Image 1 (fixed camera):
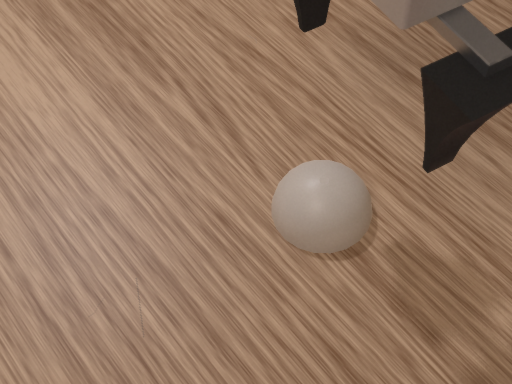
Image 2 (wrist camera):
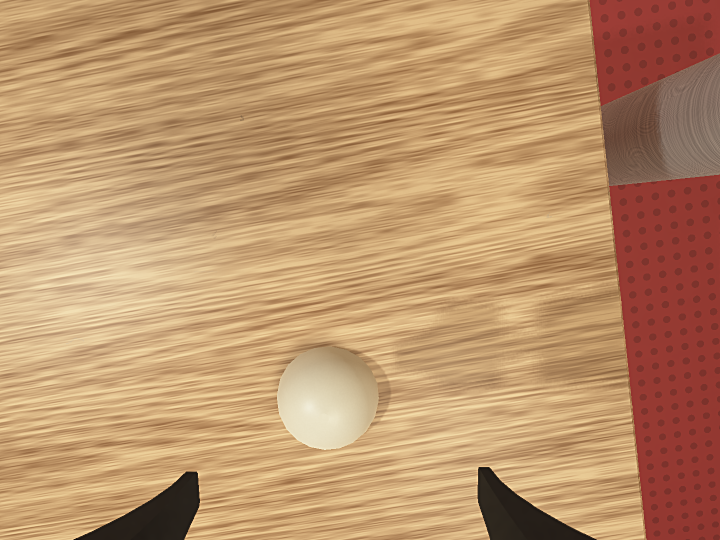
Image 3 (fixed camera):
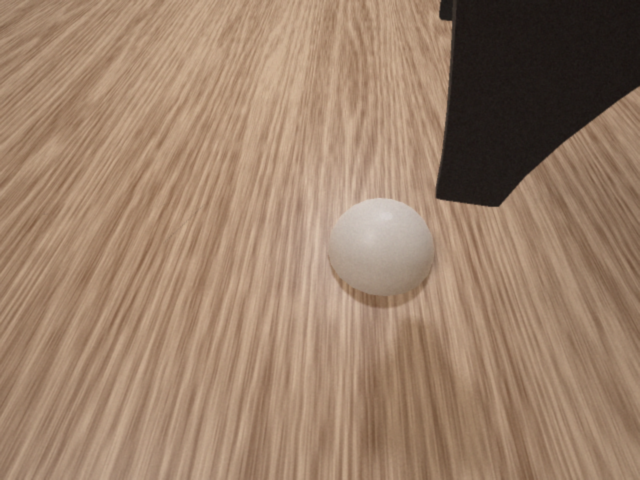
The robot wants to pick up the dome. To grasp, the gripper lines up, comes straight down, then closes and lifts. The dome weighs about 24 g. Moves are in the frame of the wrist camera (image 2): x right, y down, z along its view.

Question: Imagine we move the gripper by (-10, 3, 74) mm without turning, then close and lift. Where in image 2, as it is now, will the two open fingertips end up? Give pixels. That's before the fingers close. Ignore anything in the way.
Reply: (233, 418) and (417, 415)

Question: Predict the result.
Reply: It slips out of the fingers as they lift.

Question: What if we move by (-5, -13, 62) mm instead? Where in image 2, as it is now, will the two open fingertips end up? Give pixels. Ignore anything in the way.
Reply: (236, 392) and (429, 389)

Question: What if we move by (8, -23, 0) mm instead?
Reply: (223, 413) and (502, 408)

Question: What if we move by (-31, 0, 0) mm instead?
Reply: (100, 487) and (379, 483)
